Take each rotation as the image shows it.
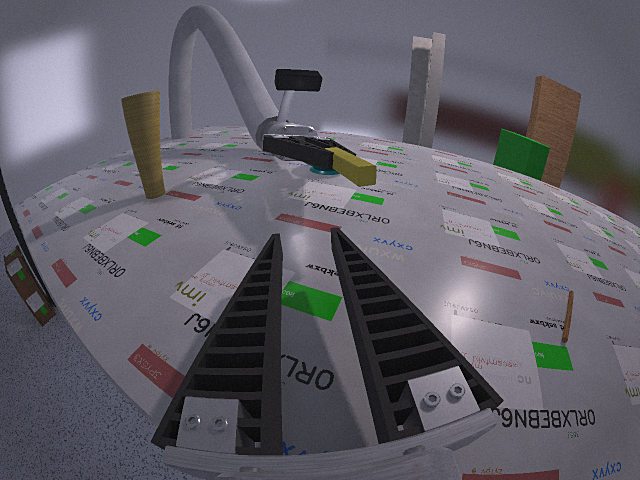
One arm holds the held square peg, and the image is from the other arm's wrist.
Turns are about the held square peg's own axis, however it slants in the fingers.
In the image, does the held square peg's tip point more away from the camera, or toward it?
toward

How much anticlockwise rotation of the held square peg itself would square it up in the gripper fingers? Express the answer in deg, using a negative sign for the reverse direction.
-10
